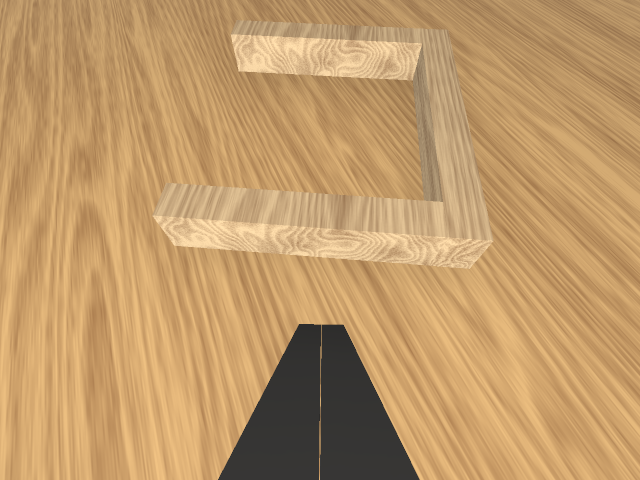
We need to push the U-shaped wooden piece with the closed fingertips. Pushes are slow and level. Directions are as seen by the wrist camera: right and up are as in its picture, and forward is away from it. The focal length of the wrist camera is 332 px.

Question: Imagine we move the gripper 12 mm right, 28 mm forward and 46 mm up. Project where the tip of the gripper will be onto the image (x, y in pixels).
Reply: [350, 199]

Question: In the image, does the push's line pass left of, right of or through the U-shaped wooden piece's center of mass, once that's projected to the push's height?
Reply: Through it

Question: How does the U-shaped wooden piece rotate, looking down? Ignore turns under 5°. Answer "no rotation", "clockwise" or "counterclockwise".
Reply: no rotation

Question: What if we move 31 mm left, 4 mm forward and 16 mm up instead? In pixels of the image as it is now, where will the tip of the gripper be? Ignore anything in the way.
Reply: [226, 284]
